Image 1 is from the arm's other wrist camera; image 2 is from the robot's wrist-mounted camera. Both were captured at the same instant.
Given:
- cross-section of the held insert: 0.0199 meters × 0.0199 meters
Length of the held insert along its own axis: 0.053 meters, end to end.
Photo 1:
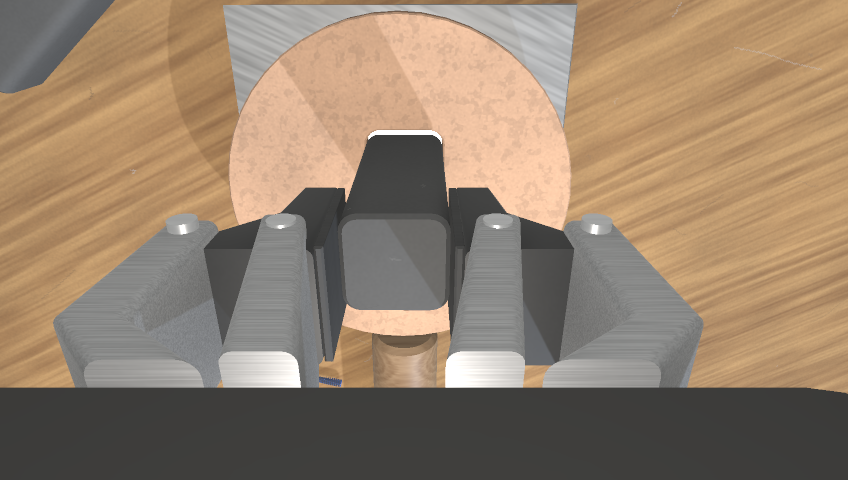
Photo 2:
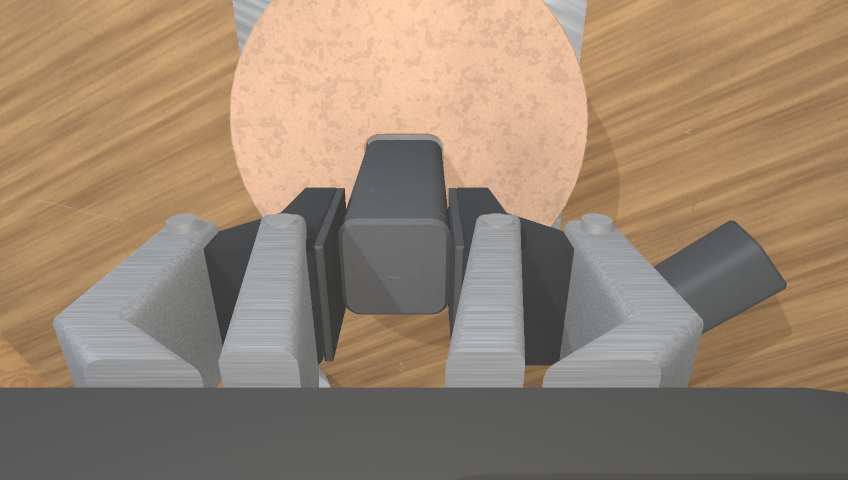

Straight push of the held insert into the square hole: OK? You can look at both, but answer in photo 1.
Yes. It's lined up and straight, so guide it straight in.

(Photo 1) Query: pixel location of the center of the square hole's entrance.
(404,167)

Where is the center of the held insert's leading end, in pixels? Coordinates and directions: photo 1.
(404,170)

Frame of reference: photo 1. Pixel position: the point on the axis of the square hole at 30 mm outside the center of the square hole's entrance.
(400,210)

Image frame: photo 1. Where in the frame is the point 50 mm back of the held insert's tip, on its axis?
(395,257)

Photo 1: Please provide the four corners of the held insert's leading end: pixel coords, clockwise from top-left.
(368,136), (439,136), (438,201), (371,201)

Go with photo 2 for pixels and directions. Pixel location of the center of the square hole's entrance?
(404,172)

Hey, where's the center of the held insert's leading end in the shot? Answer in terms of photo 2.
(404,175)

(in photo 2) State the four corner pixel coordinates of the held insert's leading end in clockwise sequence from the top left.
(368,142), (438,142), (437,206), (371,206)

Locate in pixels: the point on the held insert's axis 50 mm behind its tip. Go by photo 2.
(395,262)

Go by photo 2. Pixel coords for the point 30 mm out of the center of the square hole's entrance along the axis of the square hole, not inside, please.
(400,215)

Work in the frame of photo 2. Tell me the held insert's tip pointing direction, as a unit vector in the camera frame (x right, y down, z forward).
[0.00, -0.43, 0.90]

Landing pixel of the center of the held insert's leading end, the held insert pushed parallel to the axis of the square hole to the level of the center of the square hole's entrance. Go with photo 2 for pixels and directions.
(404,172)

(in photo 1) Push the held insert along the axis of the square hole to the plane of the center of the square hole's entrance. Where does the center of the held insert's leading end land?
(404,167)
